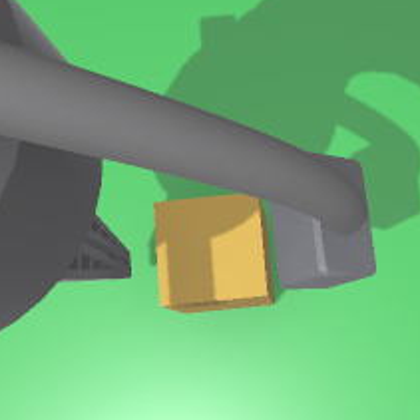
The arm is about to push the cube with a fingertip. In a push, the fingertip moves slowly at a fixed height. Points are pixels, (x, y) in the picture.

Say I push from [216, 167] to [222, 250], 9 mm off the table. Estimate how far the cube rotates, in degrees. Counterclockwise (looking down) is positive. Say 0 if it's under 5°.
0
